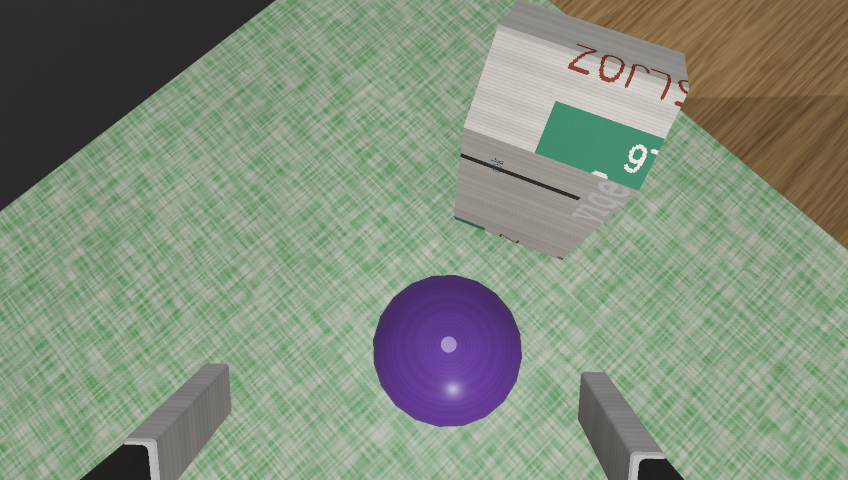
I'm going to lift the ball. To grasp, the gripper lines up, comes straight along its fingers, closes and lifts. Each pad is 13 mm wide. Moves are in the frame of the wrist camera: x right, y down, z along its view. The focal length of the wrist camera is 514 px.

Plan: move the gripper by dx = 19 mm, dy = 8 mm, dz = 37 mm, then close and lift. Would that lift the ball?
No.
